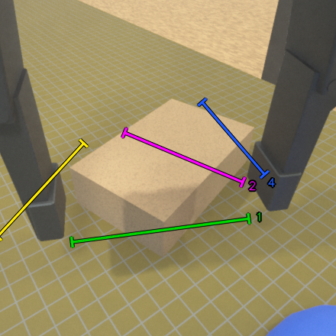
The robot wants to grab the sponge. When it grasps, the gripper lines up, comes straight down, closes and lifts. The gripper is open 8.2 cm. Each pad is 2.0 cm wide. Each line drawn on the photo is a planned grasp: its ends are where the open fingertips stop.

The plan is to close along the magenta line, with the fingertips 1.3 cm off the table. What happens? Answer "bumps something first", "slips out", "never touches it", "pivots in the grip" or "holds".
holds
